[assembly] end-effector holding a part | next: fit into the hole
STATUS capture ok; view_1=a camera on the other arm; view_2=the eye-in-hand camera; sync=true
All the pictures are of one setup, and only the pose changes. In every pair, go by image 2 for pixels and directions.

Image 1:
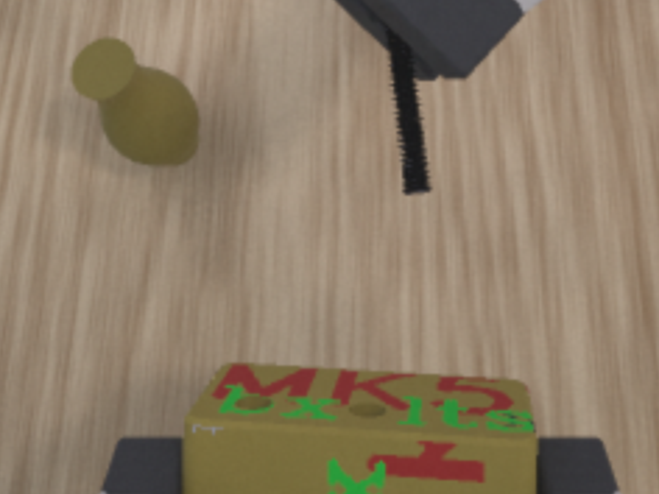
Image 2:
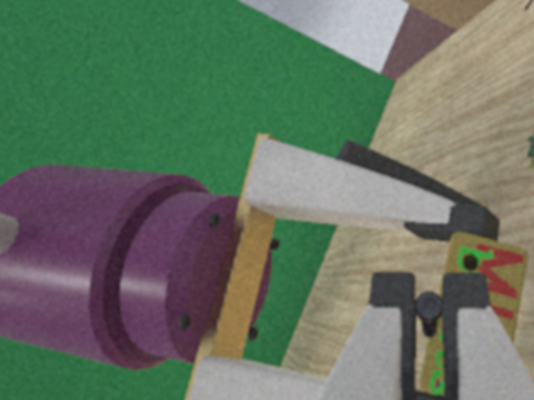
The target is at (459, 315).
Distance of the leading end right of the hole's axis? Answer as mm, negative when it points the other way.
-7
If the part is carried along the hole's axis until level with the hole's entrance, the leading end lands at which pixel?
(436, 331)

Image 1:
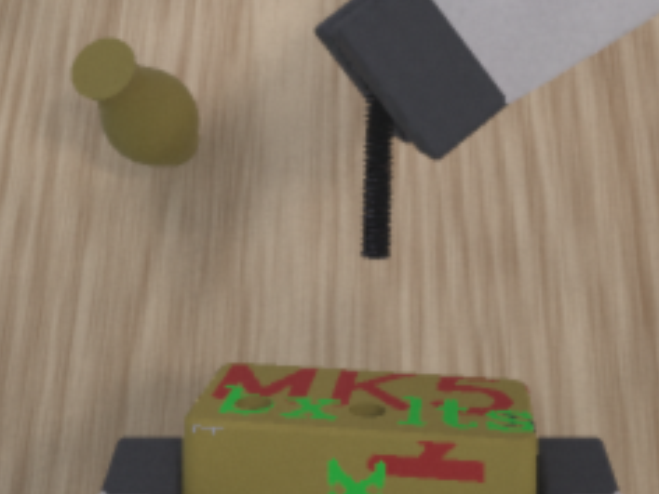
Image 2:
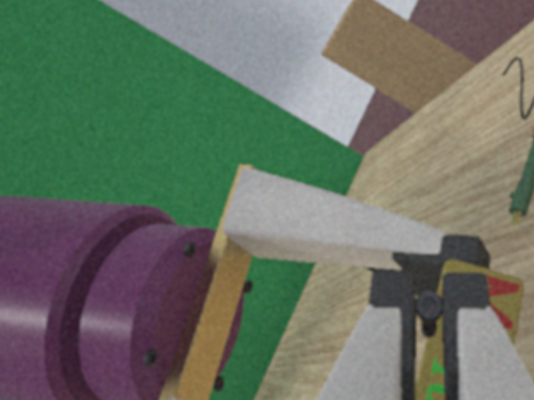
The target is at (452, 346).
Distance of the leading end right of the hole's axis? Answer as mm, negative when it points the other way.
-6
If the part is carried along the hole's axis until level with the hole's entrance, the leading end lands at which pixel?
(429, 343)

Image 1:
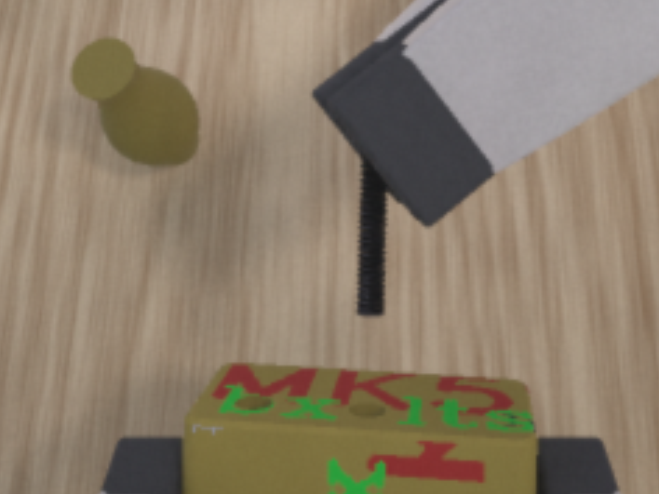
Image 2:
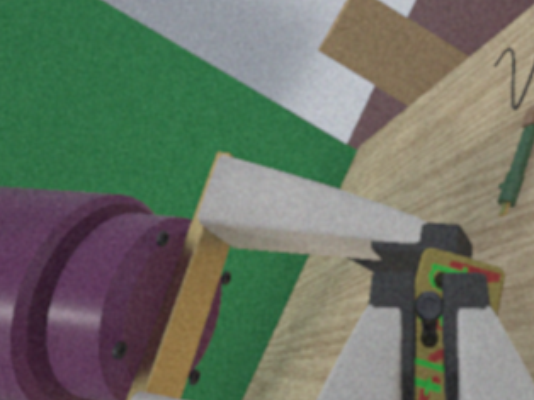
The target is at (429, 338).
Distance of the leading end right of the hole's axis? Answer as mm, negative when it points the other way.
0
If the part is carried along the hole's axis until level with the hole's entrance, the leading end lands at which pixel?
(429, 338)

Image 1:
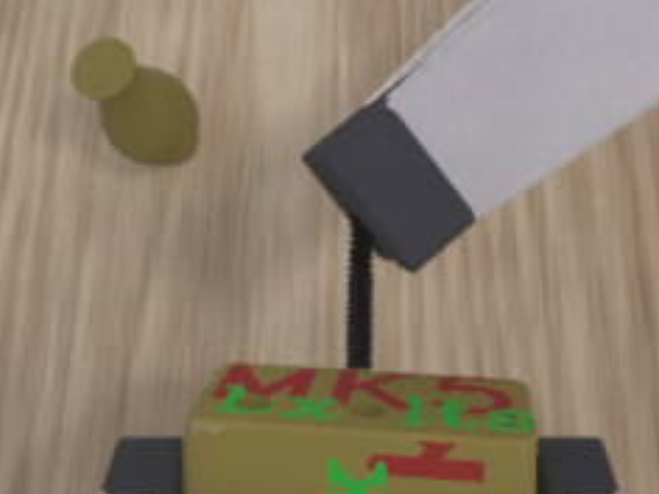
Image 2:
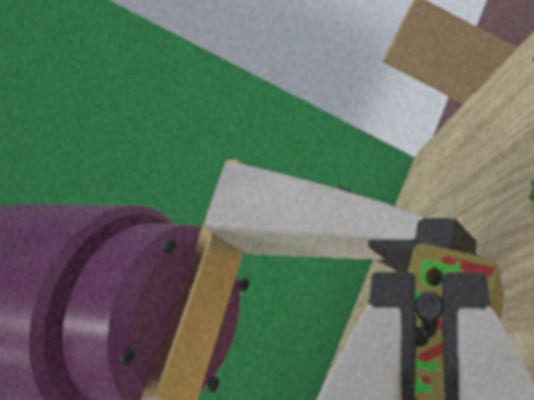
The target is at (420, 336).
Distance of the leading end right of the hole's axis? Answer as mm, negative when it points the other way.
3
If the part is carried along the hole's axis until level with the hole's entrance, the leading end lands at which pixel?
(431, 333)

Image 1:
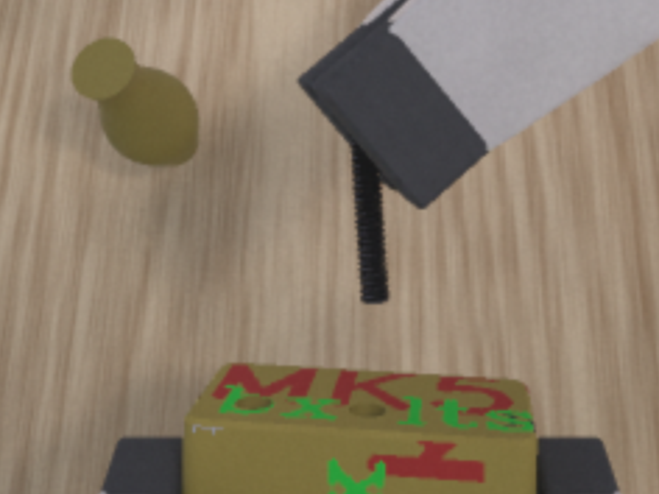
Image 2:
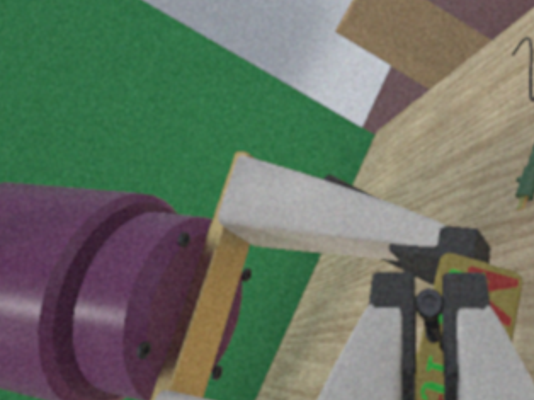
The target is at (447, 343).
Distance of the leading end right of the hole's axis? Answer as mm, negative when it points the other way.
-4
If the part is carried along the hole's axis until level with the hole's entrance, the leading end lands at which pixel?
(434, 343)
